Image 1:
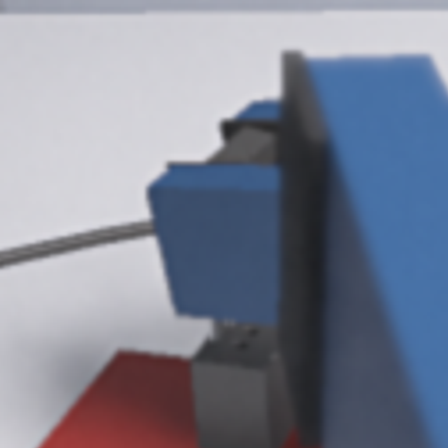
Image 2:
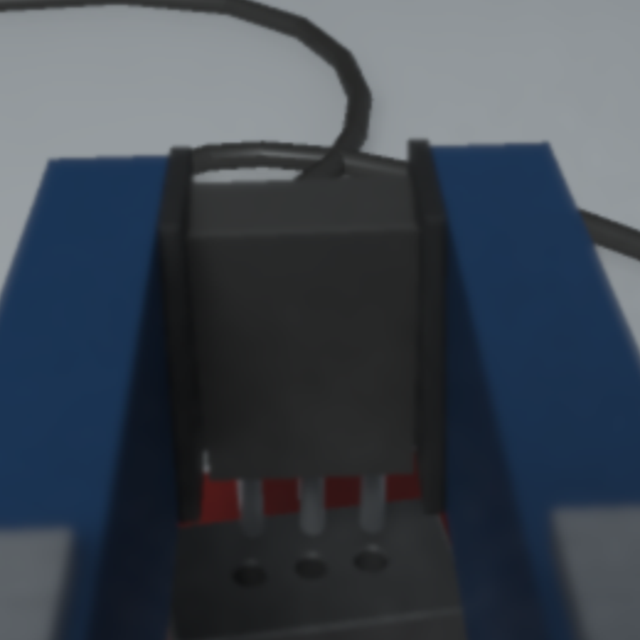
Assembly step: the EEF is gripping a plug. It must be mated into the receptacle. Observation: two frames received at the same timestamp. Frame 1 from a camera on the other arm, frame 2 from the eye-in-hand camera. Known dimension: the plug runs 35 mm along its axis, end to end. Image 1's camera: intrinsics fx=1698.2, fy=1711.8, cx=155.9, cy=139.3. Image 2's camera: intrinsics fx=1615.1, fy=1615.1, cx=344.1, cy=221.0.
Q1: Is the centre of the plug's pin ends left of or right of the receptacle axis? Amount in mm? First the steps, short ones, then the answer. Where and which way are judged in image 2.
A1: Leading end at [312, 525], receptacle at [310, 565]
Gap along the axis ≈ 0.5 mm
Pushed straight in, it lands at [312, 530]
Its miss has a component of 1.3 px right
Scale that way ≈ 11.94 px/mm
Offset = 1.3 / 11.94 = 0.1 mm
Final answer: 0.1 mm right
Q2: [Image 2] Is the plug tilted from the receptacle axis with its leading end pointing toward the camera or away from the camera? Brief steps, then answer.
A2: If it were straight, the plug would be seen about 49° from end-on
It's seen about 40° from end-on
Its upper end leans 49 - 40 = 9° toward the camera, so its leading end points away from the camera
Final answer: away
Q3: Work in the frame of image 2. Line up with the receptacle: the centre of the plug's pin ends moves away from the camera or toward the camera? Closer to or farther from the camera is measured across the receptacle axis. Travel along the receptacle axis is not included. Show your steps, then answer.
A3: Image 2: leading end at [312, 525], receptacle at [310, 565]
Image 1: leading end at [229, 323], receptacle at [250, 330]
Let g be the gap along the axis, d the offset away from image 2's camera, and s the offset to the right in image 2
s ≈ 0.1 mm
In image 2 it looks 3.3 mm out along the axis: 0.74 g + 0.68 d = 3.3
In image 1 it looks -3.6 mm across the axis (right is positive): -0.84 d + 0.54 s = -3.6
Solving: g = 0.5 mm, d = 4.4 mm
Final answer: toward
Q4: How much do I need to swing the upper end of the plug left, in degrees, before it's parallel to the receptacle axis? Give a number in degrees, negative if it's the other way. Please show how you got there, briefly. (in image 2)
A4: Leading end at [312, 525]
30 mm back along its center line: [303, 257]
If it were straight, that would be at [319, 220]
The difference has a component of 14.8 px left
At about 13.49 px/mm, that's 14.8 / 13.49 = 1.1 mm
Its upper end leans asin(1.1 / 30) = 2° that way, so its leading end points right
Final answer: -2
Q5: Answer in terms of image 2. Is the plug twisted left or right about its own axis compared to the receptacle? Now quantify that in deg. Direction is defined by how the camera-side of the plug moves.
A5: 9 deg left
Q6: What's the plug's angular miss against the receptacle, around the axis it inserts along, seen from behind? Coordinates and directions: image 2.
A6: 9 degrees clockwise
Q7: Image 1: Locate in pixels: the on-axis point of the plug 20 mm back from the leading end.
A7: [234, 226]
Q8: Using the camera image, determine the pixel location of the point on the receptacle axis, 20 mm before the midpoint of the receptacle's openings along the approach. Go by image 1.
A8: [242, 227]
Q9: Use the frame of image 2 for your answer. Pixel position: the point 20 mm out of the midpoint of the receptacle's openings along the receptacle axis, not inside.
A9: [314, 368]
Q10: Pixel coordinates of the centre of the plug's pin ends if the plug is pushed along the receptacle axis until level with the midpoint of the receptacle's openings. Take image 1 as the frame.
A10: [229, 325]
